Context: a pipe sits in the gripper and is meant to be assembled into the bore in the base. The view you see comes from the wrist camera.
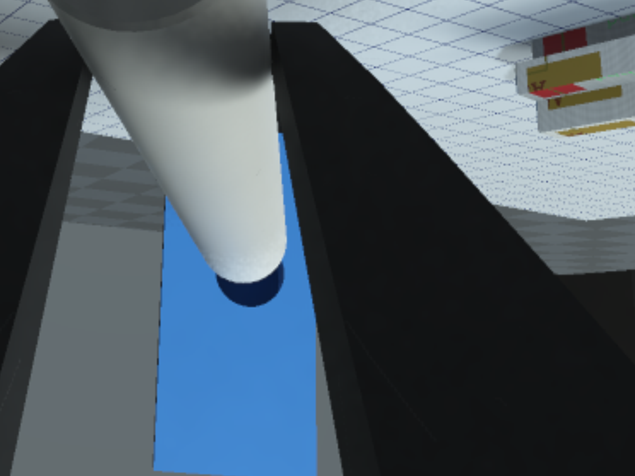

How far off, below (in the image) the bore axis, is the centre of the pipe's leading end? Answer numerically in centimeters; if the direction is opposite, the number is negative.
-0.07
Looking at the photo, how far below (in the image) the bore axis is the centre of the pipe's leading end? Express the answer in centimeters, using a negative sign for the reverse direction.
-0.07
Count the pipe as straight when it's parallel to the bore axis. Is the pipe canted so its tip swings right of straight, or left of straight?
Right
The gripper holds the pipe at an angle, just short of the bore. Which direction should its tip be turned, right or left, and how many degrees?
Left, 4 degrees
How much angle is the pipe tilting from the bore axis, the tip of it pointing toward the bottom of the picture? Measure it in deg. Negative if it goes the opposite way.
3
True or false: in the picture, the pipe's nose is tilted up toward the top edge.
False
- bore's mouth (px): [249, 271]
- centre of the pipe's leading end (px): [242, 238]
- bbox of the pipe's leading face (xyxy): [199, 196, 286, 282]
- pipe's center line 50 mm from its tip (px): [224, 184]
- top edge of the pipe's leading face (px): [241, 196]
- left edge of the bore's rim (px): [215, 272]
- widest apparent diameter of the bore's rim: 70 px
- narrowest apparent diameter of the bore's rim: 68 px
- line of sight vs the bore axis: 6°
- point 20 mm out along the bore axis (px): [251, 264]
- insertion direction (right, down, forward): [0.09, 0.30, 0.95]
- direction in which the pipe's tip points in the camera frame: [0.17, 0.34, 0.92]
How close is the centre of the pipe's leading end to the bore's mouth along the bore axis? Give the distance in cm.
Hard to tell when looking along the axis: probably 6.20 to 9.00 cm. A side view would help.
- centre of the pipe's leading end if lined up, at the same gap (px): [257, 241]
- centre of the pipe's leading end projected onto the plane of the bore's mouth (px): [238, 269]
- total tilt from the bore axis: 5°
